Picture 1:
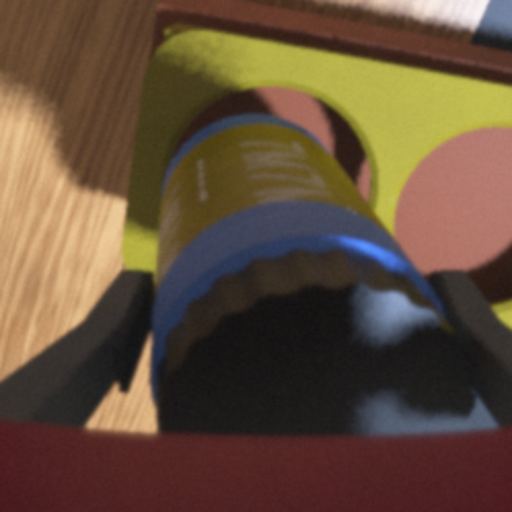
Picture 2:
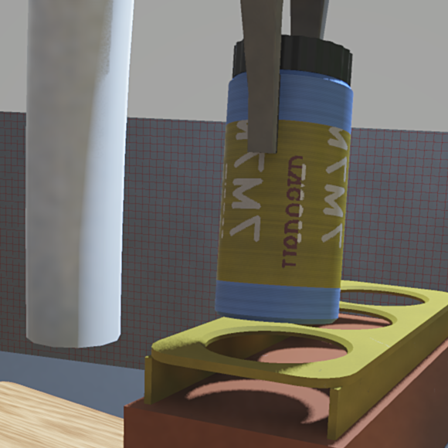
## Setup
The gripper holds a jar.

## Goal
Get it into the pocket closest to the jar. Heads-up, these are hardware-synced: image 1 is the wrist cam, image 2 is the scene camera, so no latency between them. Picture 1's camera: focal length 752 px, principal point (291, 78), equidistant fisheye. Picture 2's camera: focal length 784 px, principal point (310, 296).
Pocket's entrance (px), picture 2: (276, 342)

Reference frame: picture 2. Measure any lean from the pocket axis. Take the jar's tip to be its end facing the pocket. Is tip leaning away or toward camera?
toward

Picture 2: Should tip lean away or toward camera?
away
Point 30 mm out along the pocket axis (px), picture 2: (280, 266)
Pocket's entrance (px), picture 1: (269, 187)

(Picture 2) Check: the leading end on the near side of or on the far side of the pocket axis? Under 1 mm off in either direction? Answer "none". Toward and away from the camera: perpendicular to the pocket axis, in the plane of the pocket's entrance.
Near side

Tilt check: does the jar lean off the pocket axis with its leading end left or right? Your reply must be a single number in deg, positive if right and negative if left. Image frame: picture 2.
-1

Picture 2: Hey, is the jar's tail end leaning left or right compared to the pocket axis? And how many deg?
Right, 1°
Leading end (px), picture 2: (276, 318)
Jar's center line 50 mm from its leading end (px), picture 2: (284, 187)
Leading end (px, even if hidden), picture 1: (252, 201)
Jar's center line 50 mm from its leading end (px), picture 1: (275, 279)
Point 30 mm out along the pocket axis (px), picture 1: (266, 227)
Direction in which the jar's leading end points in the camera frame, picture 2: [-0.07, 1.00, 0.04]

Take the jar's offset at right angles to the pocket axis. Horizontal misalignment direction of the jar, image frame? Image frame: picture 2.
left

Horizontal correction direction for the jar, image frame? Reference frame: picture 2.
right
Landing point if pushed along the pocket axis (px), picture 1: (254, 188)
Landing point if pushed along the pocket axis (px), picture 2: (275, 345)

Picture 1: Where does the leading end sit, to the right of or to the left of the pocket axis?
Left
